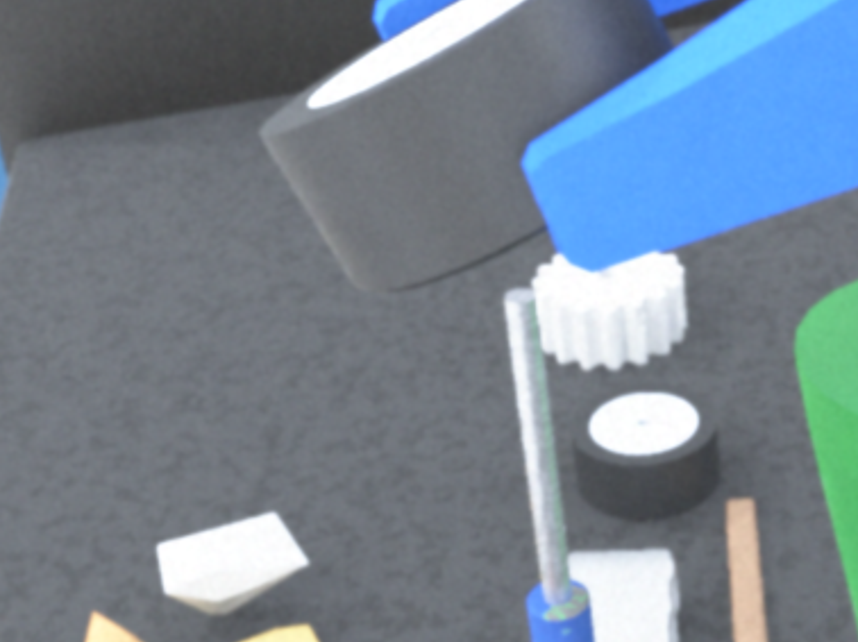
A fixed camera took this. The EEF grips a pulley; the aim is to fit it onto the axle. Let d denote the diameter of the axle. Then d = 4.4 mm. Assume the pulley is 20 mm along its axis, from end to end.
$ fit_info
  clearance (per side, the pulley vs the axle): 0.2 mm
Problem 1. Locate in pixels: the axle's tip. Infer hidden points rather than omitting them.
x=520, y=296

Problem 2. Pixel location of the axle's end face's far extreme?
x=519, y=289

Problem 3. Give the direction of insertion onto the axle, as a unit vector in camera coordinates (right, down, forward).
[0.09, 0.92, 0.38]

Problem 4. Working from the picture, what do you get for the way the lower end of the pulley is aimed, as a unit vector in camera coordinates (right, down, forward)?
[0.47, 0.85, 0.25]

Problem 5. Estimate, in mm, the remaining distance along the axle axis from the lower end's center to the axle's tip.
30.5 mm

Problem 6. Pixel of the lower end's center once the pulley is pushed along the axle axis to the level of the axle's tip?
x=554, y=419

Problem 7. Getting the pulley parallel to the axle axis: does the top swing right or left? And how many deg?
Right, 22°

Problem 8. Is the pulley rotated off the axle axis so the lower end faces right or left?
Right

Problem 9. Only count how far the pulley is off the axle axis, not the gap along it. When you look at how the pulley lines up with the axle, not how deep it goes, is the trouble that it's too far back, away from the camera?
No

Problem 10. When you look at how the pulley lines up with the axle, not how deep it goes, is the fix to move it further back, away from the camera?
Yes

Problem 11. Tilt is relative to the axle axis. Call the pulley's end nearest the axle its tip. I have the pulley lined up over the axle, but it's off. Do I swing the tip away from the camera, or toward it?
Away from the camera.

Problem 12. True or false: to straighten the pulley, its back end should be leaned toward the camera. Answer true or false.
true
